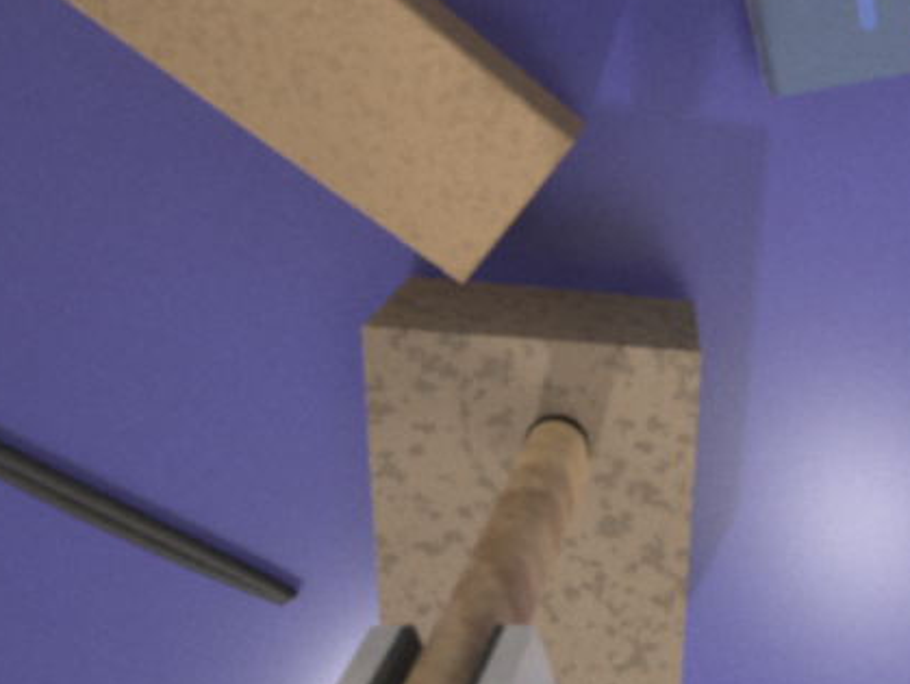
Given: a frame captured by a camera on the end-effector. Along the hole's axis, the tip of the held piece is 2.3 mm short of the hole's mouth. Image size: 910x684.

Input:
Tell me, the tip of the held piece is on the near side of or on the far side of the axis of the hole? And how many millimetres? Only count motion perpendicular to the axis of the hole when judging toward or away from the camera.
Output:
Near side, 1.0 mm

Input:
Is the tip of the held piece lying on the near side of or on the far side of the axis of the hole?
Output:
Near side

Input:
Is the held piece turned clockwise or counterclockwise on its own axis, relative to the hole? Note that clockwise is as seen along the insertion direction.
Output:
Counterclockwise

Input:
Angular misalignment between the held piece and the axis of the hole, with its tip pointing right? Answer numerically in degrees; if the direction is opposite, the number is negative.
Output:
6

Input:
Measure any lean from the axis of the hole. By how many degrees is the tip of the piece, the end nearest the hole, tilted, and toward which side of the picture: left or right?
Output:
6° to the right

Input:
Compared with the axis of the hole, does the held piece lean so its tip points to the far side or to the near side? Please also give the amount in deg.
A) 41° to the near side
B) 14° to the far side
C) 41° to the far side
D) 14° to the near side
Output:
D

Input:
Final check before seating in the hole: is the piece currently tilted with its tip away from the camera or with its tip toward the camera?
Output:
It is tilted with its tip 14° toward the camera.

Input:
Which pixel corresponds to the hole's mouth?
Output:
[556, 453]

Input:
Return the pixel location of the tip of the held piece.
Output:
[560, 453]

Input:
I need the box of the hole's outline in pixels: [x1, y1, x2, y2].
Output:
[526, 415, 586, 489]

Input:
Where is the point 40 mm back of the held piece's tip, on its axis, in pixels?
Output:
[476, 642]

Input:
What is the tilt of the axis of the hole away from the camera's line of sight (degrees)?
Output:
22°

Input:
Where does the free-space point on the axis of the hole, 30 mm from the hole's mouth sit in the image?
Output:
[536, 542]

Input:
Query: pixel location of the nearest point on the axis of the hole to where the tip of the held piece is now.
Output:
[555, 458]

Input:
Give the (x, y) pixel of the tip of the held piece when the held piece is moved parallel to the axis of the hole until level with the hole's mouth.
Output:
[561, 447]
